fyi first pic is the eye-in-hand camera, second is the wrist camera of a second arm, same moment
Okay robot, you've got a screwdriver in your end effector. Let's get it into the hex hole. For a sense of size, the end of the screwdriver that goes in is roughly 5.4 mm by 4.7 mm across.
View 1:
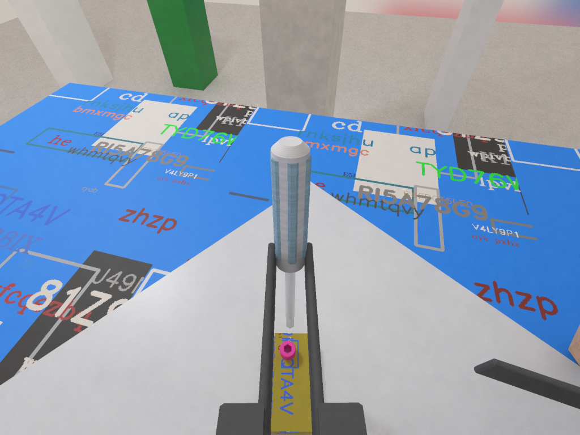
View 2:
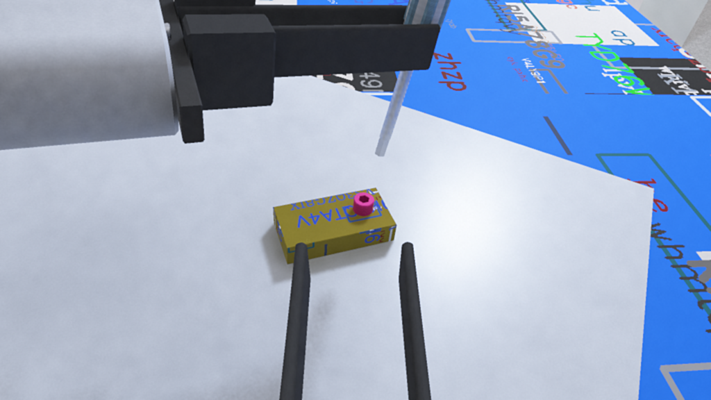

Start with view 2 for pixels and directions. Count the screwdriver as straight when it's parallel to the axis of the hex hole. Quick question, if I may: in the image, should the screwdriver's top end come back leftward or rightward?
It should come back 9° leftward.
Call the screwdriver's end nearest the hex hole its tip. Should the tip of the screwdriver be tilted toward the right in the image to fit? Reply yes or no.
yes
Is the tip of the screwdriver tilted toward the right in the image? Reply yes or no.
no
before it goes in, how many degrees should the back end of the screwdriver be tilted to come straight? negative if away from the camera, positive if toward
+4°
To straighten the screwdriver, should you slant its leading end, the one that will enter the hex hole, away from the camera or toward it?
away
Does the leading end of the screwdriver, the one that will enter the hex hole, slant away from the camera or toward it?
toward
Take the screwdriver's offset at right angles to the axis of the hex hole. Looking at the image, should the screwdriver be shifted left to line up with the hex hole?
Yes
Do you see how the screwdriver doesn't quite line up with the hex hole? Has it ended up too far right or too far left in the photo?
It's ended up too far right.
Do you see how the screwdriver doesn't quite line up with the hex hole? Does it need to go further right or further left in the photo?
It needs to go further left.
